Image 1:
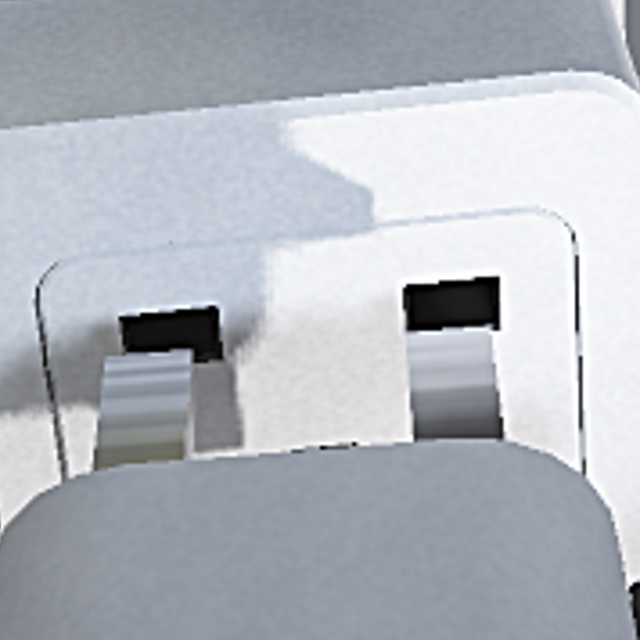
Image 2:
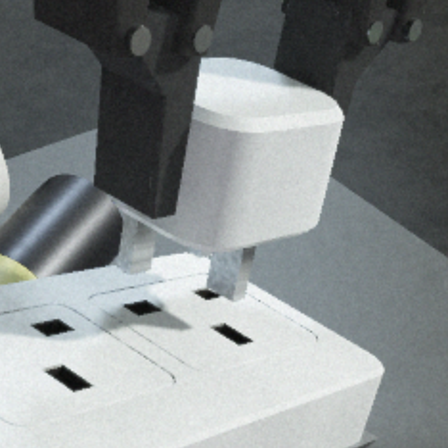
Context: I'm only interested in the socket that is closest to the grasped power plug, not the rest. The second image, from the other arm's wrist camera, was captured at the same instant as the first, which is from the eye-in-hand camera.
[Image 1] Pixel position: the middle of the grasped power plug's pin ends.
x=310, y=459
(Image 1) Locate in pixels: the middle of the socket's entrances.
x=321, y=418
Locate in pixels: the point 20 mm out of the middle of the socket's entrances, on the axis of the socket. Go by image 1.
x=337, y=628
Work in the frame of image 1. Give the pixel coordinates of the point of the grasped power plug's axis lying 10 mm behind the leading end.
x=311, y=566
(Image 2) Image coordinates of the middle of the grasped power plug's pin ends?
x=199, y=279
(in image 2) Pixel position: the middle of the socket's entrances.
x=206, y=318
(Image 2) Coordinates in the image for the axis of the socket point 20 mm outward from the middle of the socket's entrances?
x=227, y=234
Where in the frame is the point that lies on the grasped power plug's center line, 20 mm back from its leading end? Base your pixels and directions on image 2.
x=216, y=192
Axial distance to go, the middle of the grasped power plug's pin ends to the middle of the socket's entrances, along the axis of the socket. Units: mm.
7.9 mm
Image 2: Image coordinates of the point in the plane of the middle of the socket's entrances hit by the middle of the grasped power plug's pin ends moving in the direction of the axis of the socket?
x=192, y=312
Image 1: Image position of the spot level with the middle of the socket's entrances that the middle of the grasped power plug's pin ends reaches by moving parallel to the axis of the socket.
x=305, y=384
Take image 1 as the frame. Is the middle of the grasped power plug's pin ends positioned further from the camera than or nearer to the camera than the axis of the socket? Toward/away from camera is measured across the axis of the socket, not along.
nearer
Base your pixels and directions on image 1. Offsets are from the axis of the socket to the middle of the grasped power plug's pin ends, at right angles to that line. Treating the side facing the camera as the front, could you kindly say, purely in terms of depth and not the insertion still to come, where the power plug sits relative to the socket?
In front of it
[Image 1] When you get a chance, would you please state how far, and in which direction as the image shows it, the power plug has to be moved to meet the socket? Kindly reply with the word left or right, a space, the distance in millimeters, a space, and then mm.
right 1.1 mm
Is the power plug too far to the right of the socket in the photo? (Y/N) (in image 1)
N
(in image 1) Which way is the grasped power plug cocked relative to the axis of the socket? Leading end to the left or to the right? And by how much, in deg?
3° right
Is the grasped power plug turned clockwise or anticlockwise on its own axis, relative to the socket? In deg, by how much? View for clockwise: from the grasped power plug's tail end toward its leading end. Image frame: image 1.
0°
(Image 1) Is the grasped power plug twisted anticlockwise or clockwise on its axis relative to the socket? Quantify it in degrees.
0°
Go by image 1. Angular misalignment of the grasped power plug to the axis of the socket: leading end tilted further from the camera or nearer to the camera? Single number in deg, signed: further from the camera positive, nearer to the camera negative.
1
